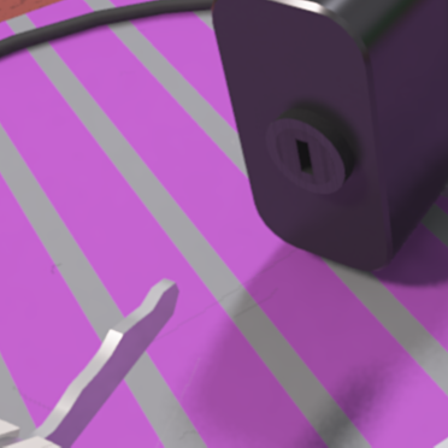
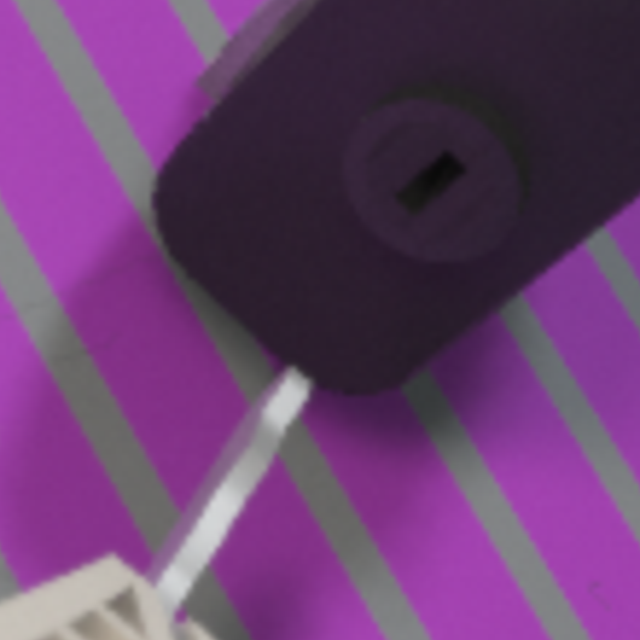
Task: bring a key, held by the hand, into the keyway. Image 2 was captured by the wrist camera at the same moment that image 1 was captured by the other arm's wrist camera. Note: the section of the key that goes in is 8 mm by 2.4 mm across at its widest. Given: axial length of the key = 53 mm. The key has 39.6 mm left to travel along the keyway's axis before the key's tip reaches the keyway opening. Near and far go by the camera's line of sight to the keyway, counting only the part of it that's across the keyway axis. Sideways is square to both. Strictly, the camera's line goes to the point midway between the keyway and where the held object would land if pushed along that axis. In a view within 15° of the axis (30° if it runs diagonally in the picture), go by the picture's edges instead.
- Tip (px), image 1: (171, 284)
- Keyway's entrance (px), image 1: (304, 157)
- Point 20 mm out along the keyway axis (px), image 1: (245, 220)
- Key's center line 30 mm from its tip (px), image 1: (54, 432)
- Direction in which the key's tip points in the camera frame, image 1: [0.41, -0.64, 0.65]
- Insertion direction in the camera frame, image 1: [0.45, -0.57, 0.68]
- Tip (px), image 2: (294, 380)
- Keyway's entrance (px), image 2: (430, 183)
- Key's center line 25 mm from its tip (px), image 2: (180, 563)
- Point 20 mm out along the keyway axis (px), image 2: (363, 284)
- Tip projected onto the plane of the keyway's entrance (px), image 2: (435, 168)
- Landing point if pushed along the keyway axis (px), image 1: (300, 149)

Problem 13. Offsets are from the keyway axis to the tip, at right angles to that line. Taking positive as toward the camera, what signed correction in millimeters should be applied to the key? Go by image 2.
-1.8 mm

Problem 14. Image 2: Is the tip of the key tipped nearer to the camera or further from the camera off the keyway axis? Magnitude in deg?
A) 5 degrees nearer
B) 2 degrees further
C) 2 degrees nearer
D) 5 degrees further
A

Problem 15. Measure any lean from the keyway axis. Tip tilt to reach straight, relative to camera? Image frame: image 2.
5° away from the camera.
